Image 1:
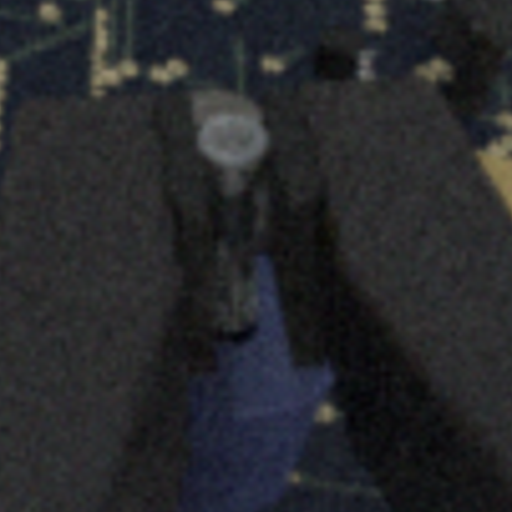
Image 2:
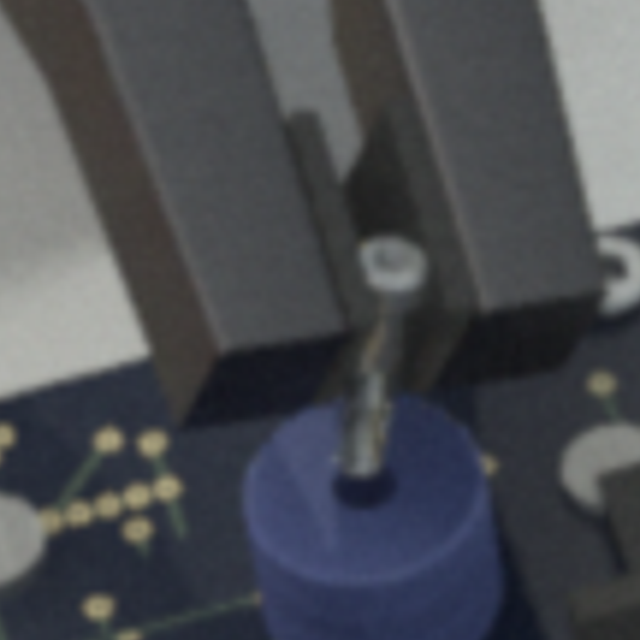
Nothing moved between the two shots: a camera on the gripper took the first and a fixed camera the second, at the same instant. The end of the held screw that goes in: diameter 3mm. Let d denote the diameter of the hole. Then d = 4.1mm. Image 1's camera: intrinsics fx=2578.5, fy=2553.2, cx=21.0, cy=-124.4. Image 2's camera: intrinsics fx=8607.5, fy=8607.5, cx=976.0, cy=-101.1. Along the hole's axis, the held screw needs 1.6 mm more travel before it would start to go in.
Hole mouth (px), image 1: [227, 321]
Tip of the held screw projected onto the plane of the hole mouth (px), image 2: [360, 476]
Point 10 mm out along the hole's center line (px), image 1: [267, 213]

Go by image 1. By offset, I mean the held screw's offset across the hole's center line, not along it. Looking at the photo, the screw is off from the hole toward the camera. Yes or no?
Yes
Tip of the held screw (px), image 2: [358, 460]

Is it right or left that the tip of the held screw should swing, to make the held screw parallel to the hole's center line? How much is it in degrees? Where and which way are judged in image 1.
12.9° left

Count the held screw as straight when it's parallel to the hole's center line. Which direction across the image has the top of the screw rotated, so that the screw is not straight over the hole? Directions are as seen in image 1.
Left
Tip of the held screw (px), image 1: [234, 313]
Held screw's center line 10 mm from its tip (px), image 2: [378, 341]
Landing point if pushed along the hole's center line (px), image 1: [228, 330]
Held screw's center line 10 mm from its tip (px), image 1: [233, 211]

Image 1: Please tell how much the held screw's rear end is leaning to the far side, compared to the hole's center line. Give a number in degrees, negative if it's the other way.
-9.3

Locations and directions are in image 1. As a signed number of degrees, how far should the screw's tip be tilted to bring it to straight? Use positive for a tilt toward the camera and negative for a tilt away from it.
+9.3°
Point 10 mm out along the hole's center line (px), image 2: [348, 384]
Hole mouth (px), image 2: [364, 484]

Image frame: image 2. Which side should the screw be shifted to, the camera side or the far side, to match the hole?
The camera side, 0.7 mm.
